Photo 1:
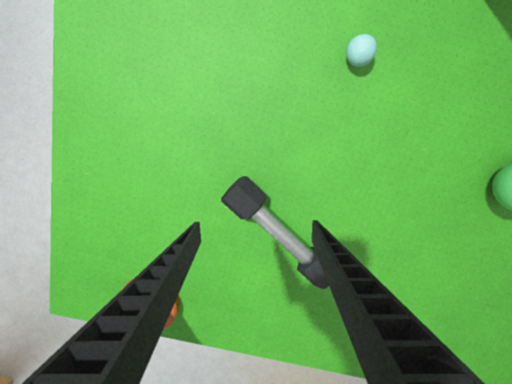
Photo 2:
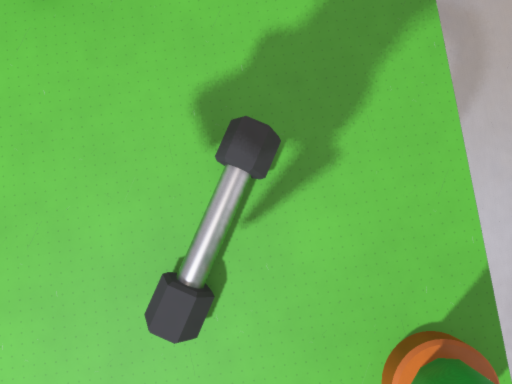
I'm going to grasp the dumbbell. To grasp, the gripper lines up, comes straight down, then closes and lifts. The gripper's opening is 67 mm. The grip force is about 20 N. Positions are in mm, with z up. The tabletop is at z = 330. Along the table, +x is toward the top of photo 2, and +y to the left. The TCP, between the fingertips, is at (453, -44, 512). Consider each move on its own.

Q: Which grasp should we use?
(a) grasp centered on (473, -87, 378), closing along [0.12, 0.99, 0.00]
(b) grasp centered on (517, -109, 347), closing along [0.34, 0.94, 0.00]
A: (b)
